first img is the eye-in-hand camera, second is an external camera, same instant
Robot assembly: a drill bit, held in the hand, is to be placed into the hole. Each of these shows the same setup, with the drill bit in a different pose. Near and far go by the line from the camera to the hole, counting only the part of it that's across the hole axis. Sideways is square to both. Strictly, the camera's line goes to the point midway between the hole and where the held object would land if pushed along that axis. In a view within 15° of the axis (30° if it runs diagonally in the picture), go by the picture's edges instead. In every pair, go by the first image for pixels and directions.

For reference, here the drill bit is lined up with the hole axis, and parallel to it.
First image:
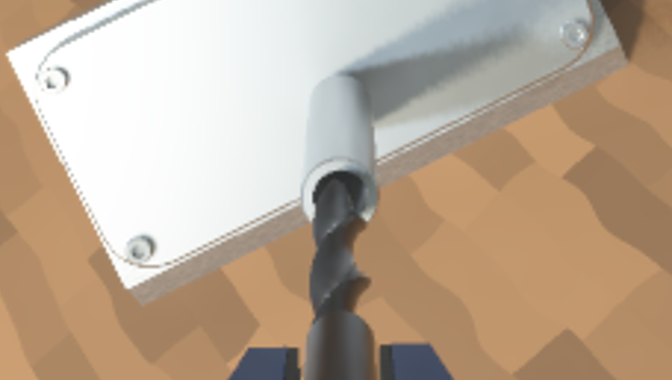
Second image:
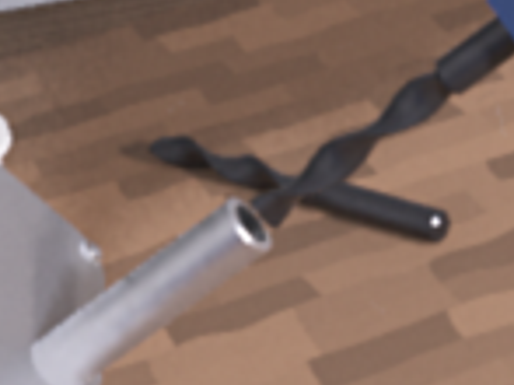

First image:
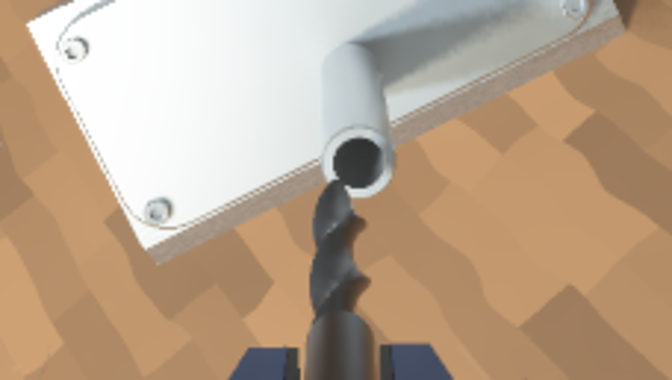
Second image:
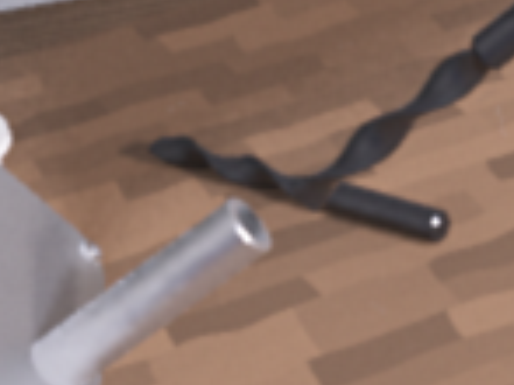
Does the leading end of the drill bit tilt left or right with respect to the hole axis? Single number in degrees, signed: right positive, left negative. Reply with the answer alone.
0.9
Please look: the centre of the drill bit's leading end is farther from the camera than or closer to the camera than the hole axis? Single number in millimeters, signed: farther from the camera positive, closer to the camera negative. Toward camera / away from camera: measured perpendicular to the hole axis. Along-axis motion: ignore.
1.5
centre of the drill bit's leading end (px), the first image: (340, 204)

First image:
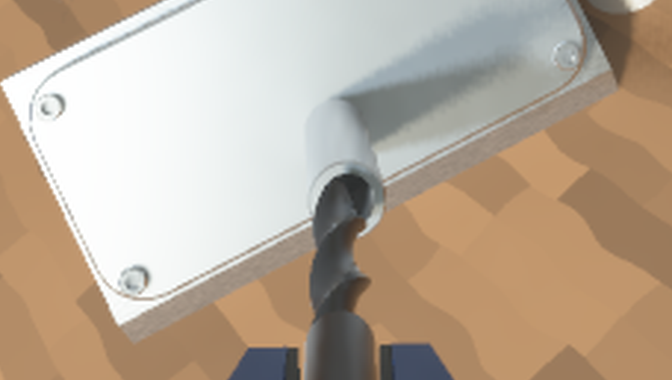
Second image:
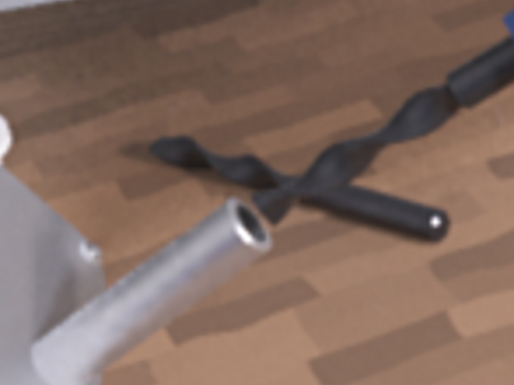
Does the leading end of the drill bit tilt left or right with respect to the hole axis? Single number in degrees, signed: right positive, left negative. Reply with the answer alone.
2.1
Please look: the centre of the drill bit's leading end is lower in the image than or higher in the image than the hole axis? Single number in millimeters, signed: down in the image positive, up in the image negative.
-0.6
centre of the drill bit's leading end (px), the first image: (340, 204)

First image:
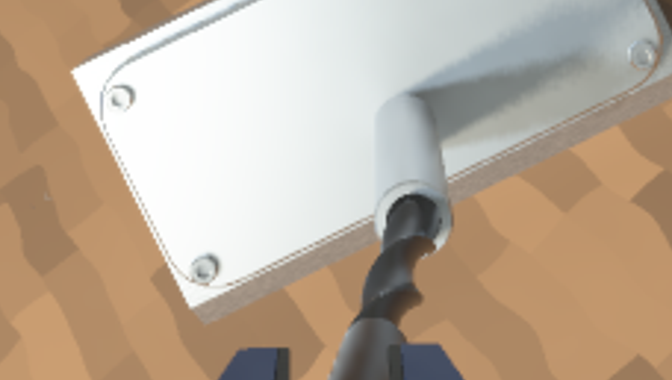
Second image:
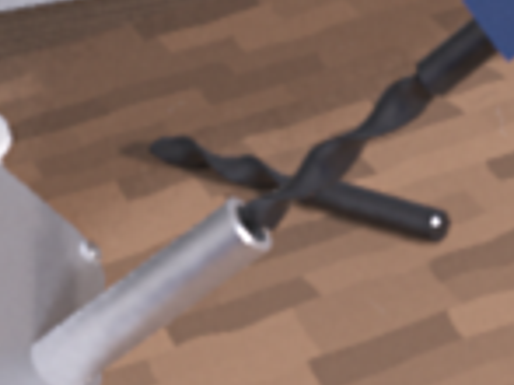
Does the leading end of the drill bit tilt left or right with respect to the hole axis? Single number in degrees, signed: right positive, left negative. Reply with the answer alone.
7.3
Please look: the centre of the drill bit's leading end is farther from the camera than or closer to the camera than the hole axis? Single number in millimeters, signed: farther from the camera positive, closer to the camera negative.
-0.1
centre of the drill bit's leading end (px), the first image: (414, 225)

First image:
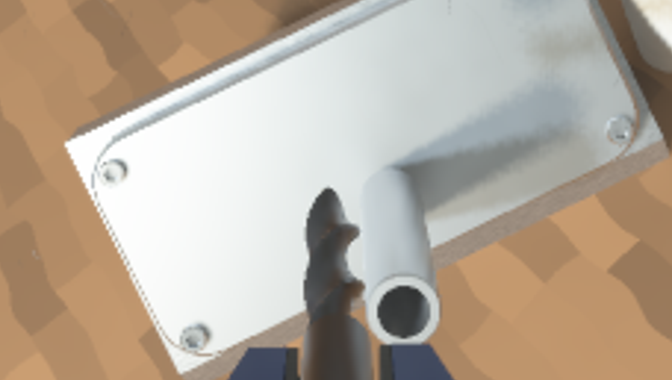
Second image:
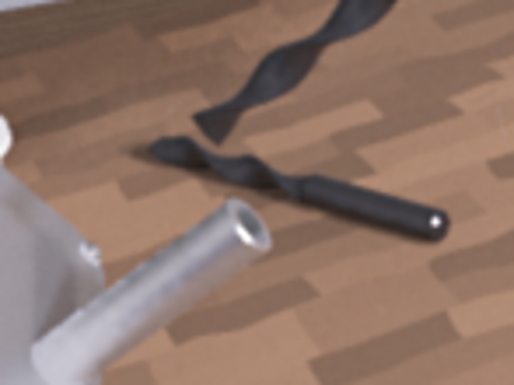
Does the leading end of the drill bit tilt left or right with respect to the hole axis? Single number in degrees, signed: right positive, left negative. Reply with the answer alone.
-1.0
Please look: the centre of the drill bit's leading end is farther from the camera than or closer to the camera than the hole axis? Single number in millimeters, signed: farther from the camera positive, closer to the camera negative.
-18.5
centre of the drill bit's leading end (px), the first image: (332, 212)

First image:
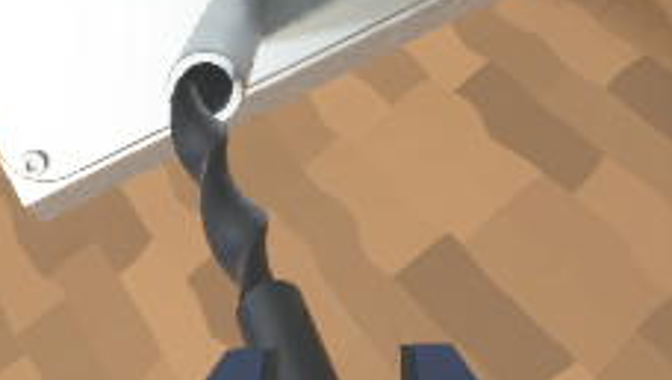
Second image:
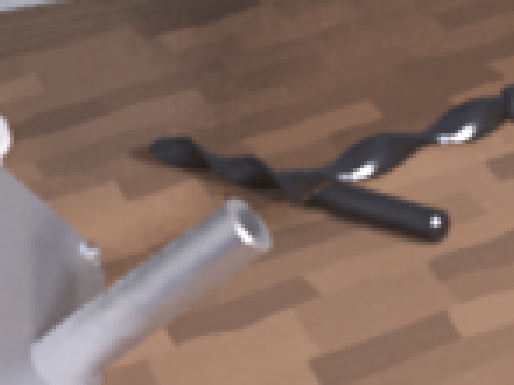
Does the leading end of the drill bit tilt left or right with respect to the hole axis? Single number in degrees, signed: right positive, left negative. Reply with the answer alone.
-23.8
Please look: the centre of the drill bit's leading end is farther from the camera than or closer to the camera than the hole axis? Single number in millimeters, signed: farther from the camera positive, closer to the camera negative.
-0.5
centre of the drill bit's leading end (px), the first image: (186, 98)
